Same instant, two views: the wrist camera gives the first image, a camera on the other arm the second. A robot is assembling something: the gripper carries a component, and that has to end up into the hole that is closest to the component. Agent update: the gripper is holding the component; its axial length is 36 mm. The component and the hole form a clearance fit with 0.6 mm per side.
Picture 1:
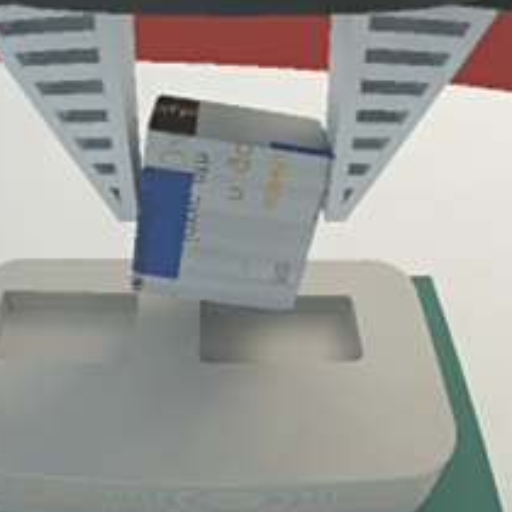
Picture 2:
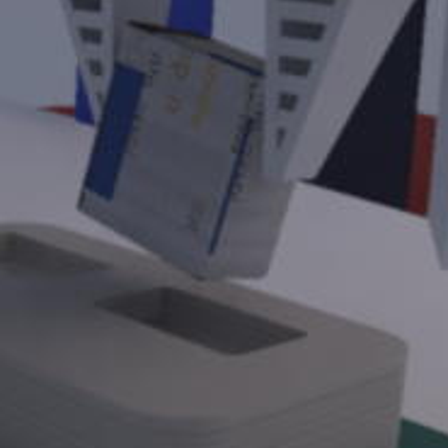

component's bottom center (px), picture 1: [212, 276]
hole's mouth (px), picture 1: [279, 327]
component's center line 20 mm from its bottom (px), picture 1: [228, 195]
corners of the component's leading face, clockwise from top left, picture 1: [142, 243], [283, 263], [289, 311], [132, 290]
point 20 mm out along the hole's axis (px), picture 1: [284, 258]
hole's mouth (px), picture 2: [196, 318]
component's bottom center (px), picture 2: [168, 243]
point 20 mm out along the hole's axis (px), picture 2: [204, 202]
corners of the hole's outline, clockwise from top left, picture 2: [84, 302], [167, 285], [313, 334], [231, 357]
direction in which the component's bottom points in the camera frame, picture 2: [-0.27, 0.92, 0.28]
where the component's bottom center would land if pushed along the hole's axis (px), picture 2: [166, 292]
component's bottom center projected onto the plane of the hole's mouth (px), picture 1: [213, 305]
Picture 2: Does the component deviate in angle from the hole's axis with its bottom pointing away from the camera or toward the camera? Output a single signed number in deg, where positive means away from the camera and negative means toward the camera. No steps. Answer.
1
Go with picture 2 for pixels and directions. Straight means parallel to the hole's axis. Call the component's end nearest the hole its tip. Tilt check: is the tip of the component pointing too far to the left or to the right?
left
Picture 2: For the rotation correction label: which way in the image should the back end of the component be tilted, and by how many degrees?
Left, 12°
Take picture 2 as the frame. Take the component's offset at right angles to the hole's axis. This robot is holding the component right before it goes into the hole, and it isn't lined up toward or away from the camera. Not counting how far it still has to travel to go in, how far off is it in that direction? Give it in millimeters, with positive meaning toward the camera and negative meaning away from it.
-14.8 mm
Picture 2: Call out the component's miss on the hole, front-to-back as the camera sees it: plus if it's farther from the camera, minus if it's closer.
+14.8 mm
